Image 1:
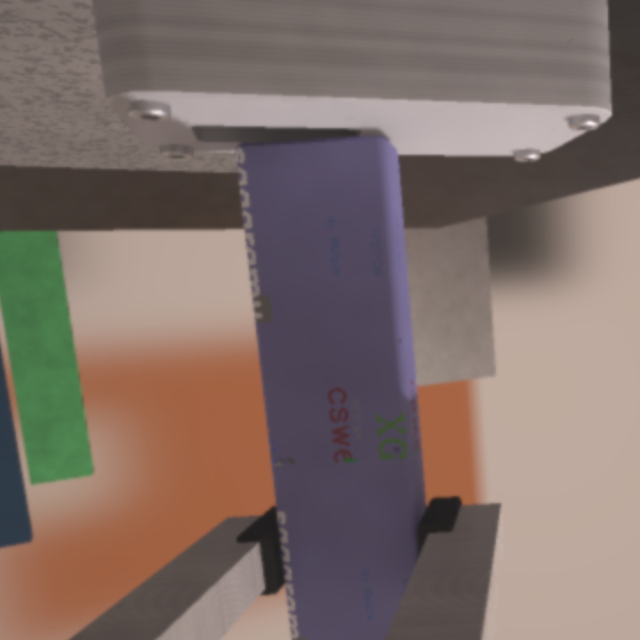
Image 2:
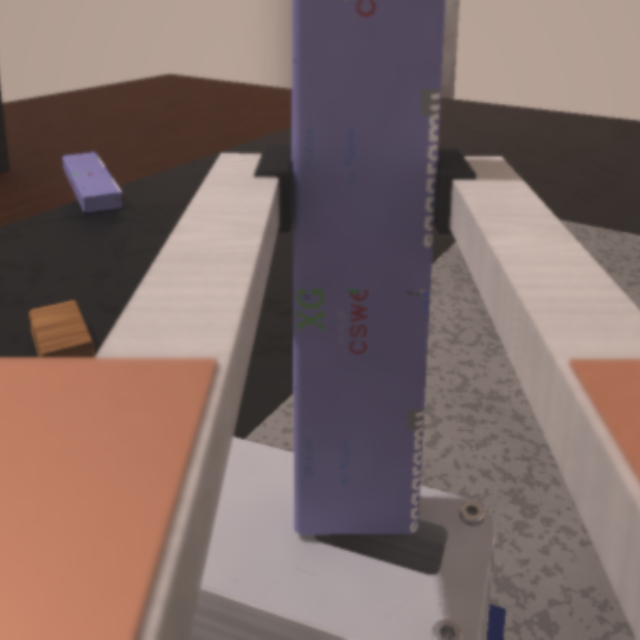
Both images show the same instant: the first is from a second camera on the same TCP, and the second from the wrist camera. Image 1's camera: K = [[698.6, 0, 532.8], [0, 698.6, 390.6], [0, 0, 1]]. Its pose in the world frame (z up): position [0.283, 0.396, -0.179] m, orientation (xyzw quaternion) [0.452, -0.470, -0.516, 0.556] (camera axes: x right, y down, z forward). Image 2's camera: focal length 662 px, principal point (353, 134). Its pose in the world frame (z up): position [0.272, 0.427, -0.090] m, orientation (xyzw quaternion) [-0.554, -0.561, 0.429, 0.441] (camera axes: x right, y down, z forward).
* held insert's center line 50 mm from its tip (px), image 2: (360, 306)
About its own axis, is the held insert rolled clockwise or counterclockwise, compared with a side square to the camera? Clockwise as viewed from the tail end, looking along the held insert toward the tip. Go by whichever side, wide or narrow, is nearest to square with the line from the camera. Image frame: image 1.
counterclockwise
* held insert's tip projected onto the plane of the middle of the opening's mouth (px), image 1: (318, 138)
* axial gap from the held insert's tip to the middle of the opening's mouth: 1.2 mm
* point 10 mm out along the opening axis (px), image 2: (383, 494)
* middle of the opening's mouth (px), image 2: (381, 533)
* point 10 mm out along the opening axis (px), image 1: (285, 194)
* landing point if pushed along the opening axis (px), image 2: (355, 517)
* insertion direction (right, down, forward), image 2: [-0.02, 0.97, 0.24]
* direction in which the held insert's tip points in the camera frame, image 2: [-0.02, 0.97, 0.24]
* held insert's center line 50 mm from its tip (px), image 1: (345, 419)
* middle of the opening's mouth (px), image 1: (279, 135)
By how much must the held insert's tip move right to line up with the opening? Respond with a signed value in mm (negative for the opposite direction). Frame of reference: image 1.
-6.5
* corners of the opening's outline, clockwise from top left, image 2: (332, 495), (449, 527), (437, 578), (311, 540)
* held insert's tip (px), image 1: (319, 145)
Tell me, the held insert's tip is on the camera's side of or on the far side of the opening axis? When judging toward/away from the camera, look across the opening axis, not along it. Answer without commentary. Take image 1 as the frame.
far side
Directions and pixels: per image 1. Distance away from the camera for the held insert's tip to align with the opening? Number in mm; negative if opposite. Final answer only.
-2.6
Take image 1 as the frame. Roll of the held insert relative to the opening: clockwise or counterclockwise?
counterclockwise
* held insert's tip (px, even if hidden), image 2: (355, 513)
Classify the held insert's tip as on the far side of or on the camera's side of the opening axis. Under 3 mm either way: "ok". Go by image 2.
far side
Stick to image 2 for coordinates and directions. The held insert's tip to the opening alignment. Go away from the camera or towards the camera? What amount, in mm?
towards, 3.9 mm
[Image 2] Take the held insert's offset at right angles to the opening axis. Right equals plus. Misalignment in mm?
-5.8 mm
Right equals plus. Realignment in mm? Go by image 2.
5.8 mm
